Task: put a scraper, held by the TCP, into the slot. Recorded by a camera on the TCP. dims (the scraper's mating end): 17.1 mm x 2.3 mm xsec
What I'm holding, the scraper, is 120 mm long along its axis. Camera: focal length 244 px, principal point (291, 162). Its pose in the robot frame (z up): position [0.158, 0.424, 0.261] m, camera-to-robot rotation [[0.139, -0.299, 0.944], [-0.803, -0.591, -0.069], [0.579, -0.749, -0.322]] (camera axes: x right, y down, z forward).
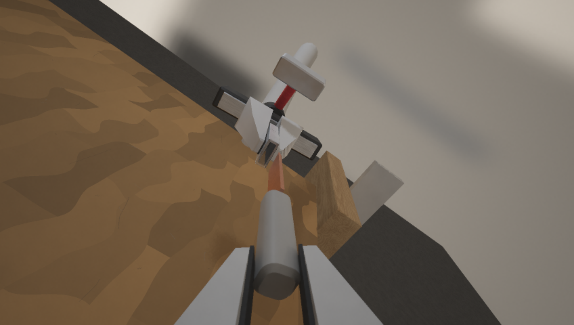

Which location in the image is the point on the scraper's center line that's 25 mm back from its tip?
(275, 173)

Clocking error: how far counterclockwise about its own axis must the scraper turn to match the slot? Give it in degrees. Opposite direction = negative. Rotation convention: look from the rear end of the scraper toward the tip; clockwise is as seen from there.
-3

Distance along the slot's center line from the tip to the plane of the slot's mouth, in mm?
Hard to tell from this far: probably 5 to 26 mm. A closer look would settle it.

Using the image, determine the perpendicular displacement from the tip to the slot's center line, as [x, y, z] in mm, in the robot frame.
[-1.4, 6.6, -1.5]

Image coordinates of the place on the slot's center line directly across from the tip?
(266, 157)

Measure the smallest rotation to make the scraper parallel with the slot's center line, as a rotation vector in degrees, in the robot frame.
[0, 1, -1]

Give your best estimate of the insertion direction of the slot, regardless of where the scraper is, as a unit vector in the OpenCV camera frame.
[-0.07, -0.34, 0.94]

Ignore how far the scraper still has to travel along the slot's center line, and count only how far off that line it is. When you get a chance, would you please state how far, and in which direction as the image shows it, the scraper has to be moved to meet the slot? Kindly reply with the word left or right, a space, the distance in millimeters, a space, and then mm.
left 6.5 mm

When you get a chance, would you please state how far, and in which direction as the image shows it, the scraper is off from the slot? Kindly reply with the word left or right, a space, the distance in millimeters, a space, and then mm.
right 6.5 mm

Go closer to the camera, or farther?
Closer.

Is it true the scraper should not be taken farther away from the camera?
Yes

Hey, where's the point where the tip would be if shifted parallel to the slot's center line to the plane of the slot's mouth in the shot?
(274, 157)

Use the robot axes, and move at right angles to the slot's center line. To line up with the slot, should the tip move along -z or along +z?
-z

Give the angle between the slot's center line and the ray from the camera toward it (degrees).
18

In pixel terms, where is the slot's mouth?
(267, 154)

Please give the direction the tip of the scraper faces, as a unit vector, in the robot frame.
[0.98, 0.20, -0.08]

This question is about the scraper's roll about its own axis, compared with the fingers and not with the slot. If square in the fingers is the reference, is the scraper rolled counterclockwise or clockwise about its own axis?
Clockwise
